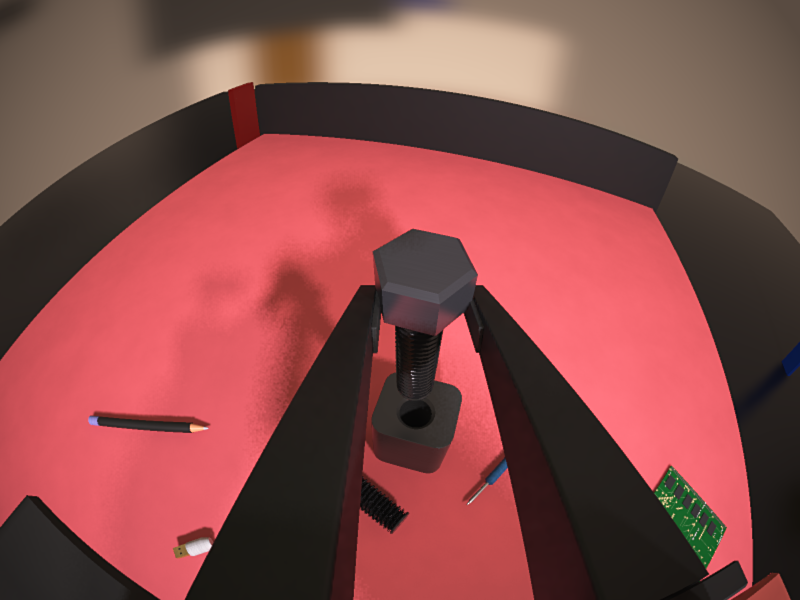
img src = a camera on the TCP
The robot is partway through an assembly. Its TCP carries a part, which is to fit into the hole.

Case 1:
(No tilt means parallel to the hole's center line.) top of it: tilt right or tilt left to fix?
right

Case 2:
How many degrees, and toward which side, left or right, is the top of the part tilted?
1.6 degrees, left

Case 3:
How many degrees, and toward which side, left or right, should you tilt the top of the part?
1.6 degrees, right

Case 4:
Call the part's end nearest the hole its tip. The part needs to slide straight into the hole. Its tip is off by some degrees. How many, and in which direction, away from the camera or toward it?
5.1 degrees, away from the camera.

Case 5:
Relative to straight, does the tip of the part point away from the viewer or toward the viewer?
away

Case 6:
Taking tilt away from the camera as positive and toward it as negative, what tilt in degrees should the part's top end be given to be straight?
+5.1°

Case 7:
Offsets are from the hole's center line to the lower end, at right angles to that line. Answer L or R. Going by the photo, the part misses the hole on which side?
L

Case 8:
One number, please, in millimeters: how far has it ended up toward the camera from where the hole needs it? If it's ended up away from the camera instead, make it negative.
+4.0 mm
